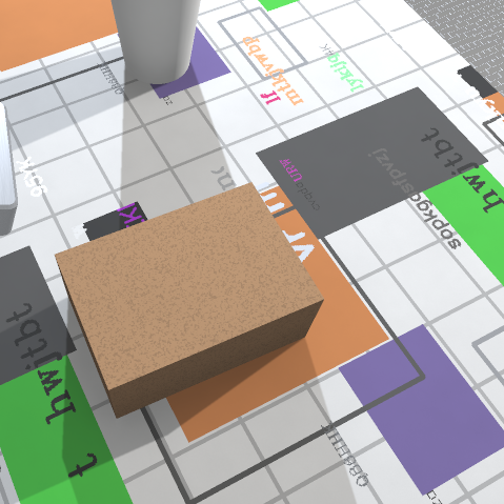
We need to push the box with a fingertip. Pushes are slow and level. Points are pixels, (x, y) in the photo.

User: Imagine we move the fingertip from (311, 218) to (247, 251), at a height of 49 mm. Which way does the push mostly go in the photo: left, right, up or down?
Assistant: left

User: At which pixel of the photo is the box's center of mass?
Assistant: (185, 297)

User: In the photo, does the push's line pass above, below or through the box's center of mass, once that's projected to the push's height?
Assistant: Through it

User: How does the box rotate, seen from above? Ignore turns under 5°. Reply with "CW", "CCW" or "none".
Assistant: none
